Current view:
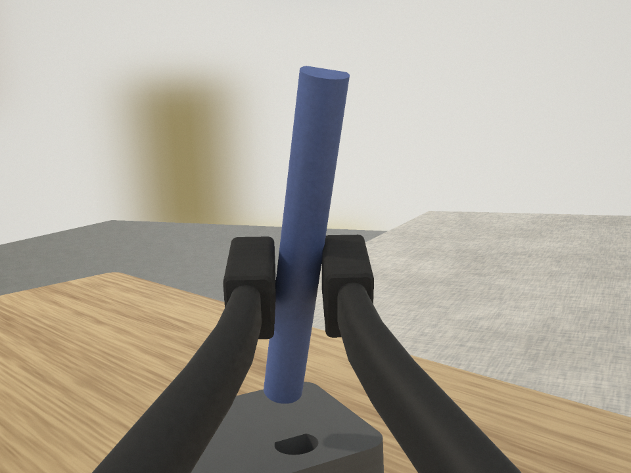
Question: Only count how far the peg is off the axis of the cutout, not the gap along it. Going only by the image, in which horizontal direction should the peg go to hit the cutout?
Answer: Rightward

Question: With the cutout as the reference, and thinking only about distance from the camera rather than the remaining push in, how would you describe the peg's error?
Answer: Further from the camera than the target

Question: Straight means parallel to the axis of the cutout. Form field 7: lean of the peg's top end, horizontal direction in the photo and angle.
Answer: Right, 8.5°

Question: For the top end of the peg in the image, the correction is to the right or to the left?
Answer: left

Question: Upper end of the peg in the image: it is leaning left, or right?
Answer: right

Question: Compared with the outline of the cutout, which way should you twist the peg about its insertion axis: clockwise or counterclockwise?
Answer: Twist it counterclockwise.

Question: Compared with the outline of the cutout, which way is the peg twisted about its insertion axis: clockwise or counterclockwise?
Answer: It's twisted clockwise.

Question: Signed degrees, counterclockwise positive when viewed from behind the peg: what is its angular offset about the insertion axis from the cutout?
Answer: -33.4

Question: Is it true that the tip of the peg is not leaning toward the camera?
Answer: Yes

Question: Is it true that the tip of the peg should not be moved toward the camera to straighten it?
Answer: No
